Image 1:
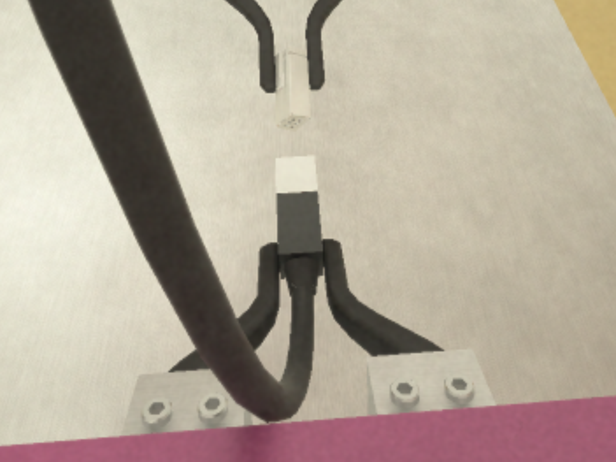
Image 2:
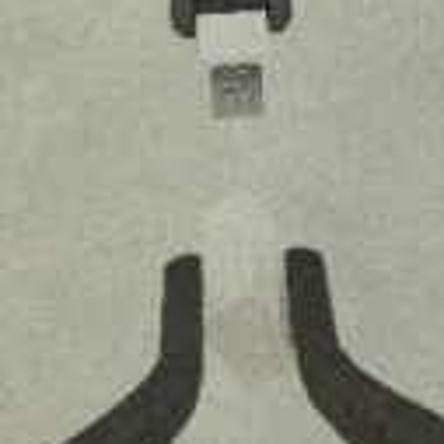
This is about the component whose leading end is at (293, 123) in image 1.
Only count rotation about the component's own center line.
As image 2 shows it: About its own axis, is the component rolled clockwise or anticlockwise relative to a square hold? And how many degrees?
anticlockwise, 31°
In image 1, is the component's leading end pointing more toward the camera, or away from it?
toward
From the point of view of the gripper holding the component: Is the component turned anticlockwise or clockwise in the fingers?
anticlockwise
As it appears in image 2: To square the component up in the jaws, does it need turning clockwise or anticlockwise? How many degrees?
clockwise, 31°
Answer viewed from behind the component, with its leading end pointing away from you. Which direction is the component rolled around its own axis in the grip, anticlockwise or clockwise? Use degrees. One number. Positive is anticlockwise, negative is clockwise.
31
